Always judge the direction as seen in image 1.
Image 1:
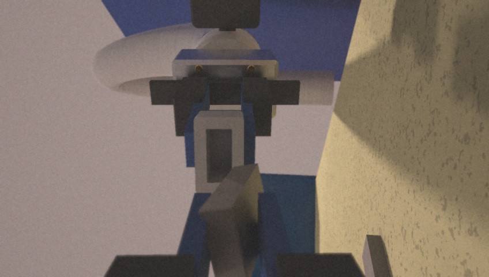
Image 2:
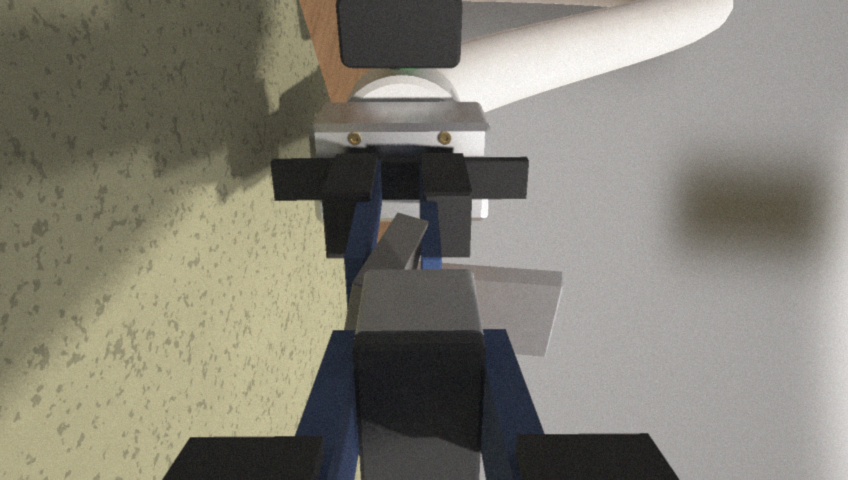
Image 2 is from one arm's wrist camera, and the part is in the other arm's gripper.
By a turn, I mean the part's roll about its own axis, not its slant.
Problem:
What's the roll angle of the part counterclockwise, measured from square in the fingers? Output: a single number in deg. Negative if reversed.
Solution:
12

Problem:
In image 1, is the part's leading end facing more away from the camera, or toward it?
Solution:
Away

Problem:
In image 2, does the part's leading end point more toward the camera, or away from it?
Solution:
Toward
